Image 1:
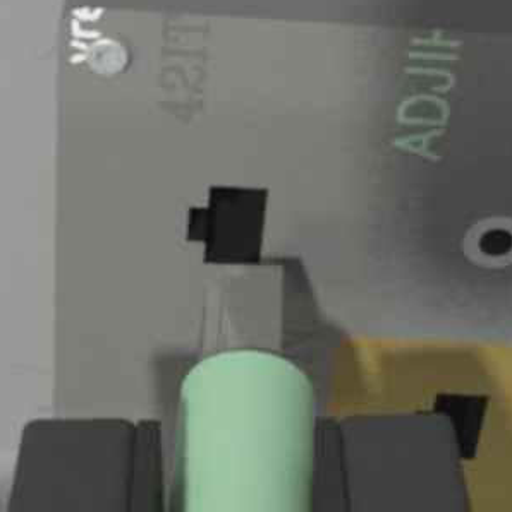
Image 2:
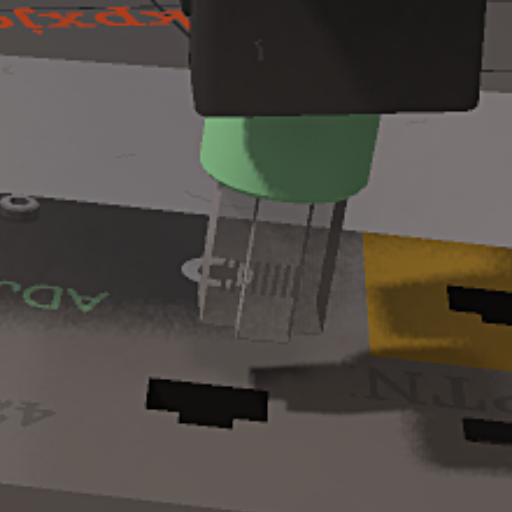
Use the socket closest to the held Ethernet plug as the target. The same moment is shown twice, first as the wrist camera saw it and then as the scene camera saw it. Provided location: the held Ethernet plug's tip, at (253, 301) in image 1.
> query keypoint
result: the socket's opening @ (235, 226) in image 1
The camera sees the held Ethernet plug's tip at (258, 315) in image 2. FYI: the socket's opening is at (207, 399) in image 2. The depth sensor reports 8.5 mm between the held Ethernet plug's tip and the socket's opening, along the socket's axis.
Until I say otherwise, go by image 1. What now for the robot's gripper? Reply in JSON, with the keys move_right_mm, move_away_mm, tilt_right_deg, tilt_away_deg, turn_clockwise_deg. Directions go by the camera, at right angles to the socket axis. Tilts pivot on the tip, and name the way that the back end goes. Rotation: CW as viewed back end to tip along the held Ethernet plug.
{"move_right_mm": -2.0, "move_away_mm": -4.1, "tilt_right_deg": 3, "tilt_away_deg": -1, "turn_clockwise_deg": 5}
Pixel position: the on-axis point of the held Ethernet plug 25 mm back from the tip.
(244, 476)
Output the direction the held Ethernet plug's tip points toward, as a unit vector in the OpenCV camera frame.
[0.06, -0.53, 0.85]
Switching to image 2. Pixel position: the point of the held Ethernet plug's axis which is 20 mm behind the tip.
(291, 121)
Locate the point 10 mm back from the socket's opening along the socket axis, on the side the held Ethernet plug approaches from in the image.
(219, 306)
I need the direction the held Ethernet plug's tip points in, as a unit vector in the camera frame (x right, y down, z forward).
[-0.08, 0.82, 0.56]
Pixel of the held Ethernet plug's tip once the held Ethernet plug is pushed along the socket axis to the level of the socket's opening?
(247, 393)
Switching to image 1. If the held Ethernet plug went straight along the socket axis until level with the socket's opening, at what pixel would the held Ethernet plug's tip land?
(252, 253)
